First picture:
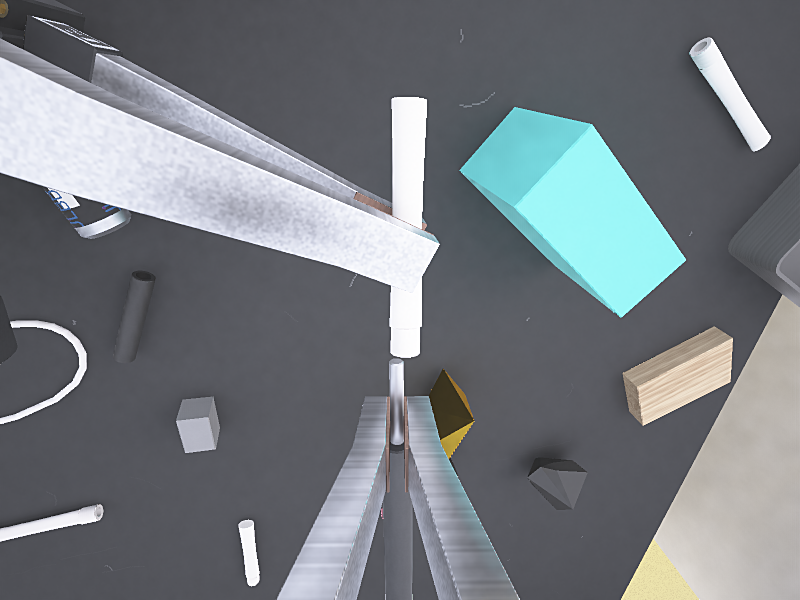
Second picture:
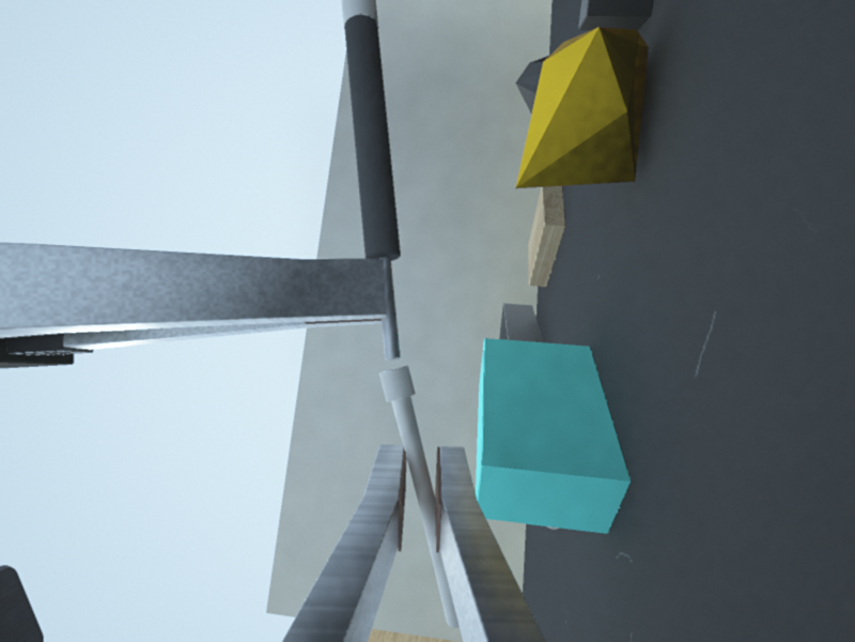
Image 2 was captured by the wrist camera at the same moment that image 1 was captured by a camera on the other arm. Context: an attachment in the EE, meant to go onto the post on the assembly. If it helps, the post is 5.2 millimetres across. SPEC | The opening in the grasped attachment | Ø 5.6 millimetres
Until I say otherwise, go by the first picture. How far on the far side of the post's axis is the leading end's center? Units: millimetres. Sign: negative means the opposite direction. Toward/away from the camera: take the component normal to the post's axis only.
0
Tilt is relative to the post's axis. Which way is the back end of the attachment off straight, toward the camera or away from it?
Away from the camera, by 9°.
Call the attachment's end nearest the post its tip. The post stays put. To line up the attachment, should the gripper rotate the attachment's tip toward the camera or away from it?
Rotate the tip 9° away from the camera.
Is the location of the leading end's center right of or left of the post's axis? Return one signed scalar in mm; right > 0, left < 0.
+3
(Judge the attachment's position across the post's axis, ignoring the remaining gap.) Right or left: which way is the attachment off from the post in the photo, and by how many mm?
Right, 3 mm
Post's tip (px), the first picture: [396, 361]
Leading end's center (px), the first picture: [405, 353]
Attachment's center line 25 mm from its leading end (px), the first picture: [406, 282]
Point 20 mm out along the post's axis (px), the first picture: [395, 308]
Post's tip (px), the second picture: [392, 359]
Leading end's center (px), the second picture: [393, 369]
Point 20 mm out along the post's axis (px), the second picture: [398, 421]
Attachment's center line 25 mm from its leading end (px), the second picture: [412, 442]
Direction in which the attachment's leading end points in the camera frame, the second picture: [-0.25, -0.97, 0.07]
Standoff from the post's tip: 3 mm
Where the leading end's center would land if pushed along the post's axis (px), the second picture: [392, 359]
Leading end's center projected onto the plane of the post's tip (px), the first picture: [405, 360]
